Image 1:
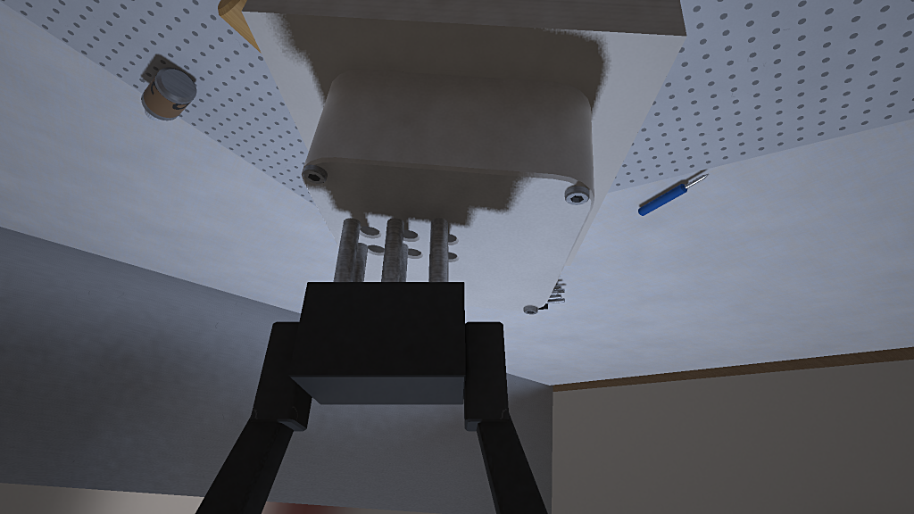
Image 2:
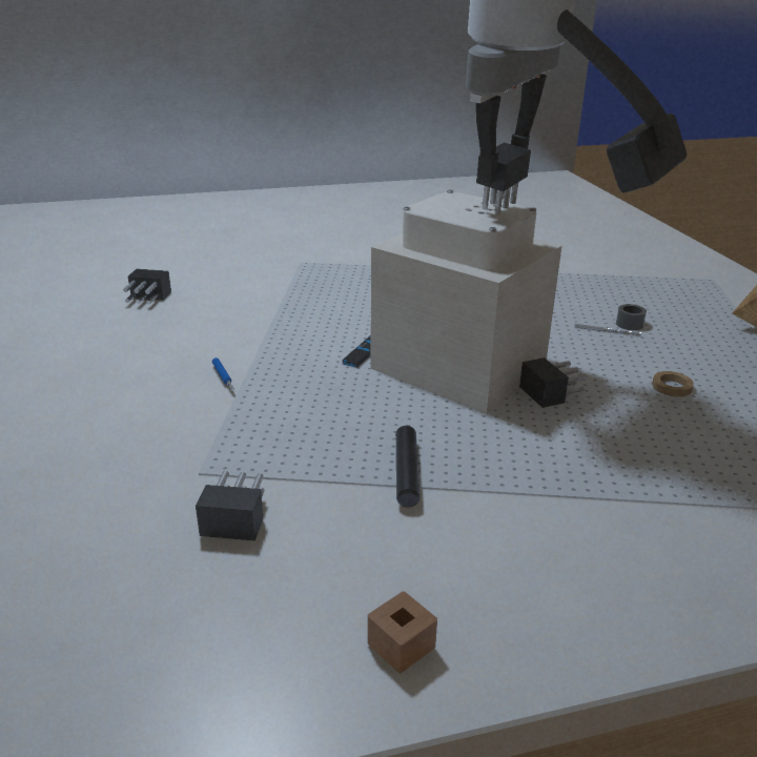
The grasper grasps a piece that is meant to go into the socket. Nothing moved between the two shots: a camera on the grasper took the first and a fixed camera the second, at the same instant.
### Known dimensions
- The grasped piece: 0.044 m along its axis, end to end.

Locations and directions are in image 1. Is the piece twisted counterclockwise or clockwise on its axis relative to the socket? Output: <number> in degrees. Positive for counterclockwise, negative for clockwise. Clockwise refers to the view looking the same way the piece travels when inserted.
-1

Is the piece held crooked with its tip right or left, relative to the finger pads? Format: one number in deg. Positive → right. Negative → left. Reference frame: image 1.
0

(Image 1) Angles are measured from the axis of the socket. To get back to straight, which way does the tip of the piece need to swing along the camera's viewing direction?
Toward the camera

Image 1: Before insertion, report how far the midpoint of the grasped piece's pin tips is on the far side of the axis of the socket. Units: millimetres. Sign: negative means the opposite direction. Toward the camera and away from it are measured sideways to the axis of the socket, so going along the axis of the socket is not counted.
-13

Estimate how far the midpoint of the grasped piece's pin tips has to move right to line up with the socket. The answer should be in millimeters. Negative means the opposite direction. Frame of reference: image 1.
4

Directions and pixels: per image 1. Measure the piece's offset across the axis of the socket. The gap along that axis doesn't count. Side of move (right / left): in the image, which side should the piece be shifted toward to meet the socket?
Right

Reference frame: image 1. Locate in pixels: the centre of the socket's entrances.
(409, 245)

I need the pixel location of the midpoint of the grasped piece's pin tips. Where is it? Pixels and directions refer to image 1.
(398, 235)

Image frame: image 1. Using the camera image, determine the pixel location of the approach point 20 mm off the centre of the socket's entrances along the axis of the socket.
(399, 304)

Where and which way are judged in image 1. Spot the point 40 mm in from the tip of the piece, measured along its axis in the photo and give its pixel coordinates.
(386, 374)

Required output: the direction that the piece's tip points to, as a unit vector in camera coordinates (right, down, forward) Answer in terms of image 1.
[0.00, -0.85, 0.53]

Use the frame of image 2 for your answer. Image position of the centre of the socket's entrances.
(483, 207)

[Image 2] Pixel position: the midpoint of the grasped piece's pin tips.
(499, 205)

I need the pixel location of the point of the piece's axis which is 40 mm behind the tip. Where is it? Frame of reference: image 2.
(504, 158)

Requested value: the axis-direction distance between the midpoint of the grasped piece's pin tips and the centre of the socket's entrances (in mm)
4 mm

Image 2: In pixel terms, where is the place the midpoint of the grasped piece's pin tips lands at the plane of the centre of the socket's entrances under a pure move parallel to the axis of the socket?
(498, 210)

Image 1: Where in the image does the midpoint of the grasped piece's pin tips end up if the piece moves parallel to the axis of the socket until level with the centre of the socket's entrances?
(400, 222)

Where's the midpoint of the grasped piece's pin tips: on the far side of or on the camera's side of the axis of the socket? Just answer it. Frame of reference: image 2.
Camera's side

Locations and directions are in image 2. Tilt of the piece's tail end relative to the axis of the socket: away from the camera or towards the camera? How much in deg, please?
Towards, 8 degrees
